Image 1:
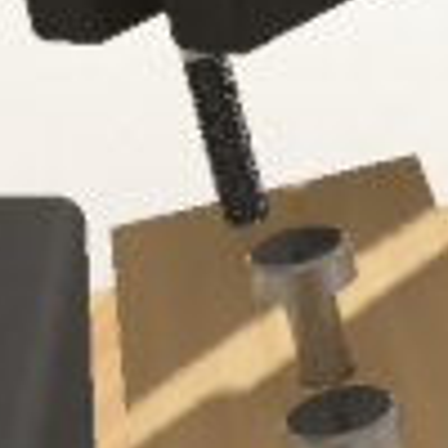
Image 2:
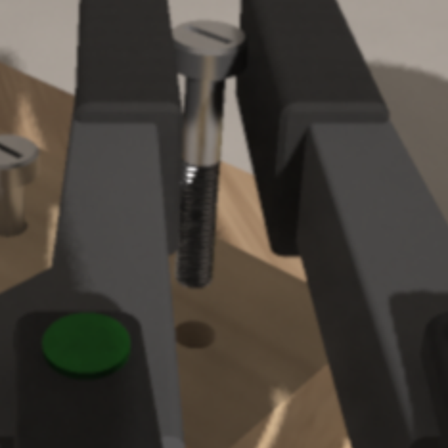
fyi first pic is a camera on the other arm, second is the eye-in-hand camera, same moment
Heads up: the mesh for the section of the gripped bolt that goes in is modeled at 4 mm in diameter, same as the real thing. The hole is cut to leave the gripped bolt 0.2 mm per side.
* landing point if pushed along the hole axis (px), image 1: (256, 259)
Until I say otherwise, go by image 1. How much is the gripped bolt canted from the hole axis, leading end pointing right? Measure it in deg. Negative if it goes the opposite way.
1
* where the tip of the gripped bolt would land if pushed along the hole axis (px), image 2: (192, 306)
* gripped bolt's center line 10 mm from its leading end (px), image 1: (217, 104)
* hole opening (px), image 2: (194, 334)
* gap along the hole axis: 3.6 mm
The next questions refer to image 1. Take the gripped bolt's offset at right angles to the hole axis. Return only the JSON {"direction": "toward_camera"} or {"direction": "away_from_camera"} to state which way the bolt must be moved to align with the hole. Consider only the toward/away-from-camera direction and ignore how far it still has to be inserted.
{"direction": "away_from_camera"}
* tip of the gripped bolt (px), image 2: (193, 278)
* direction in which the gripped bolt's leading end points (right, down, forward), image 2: [-0.01, 0.91, 0.42]
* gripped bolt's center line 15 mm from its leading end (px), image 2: (201, 152)
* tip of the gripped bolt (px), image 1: (246, 219)
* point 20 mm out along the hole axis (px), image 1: (238, 8)
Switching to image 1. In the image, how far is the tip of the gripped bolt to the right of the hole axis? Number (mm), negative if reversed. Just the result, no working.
-3.3
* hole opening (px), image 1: (292, 236)
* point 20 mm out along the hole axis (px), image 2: (202, 163)
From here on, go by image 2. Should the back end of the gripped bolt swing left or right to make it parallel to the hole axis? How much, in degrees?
1° left
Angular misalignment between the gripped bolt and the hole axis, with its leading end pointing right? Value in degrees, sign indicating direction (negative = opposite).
-1
